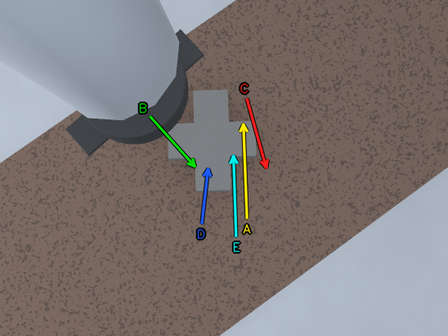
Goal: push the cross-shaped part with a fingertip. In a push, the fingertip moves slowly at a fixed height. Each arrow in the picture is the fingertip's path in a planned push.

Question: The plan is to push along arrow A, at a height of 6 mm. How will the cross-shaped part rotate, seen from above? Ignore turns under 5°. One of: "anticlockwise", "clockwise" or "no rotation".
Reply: anticlockwise

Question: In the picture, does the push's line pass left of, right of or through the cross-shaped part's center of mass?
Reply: Right of it

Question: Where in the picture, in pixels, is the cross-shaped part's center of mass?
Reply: [212, 141]

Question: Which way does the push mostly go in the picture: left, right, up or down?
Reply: up

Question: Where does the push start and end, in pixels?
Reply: From [246, 217] to [243, 124]
